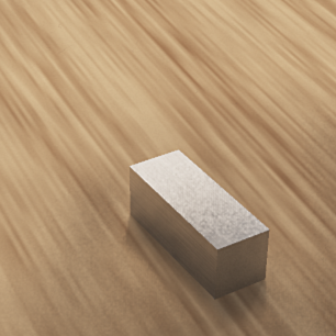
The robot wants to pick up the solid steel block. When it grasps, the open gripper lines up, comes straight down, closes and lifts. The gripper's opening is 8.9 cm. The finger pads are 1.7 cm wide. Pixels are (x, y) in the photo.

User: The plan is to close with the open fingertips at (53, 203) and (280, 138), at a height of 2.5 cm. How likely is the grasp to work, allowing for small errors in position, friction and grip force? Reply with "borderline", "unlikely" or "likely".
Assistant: unlikely
